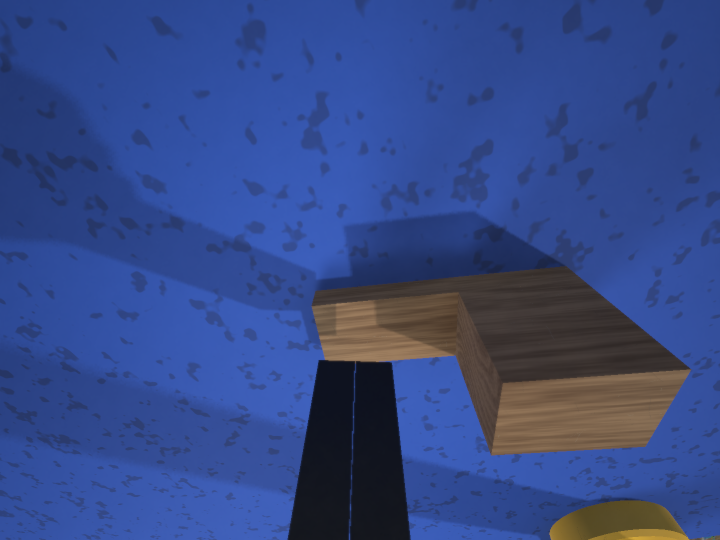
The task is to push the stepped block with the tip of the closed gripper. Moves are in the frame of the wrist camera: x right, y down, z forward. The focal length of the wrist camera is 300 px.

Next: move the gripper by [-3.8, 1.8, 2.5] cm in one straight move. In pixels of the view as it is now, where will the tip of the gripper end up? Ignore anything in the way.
[270, 398]

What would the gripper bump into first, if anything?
Nothing

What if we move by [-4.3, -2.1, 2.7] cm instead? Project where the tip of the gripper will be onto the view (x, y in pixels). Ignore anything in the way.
[261, 310]

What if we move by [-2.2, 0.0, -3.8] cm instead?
[257, 438]
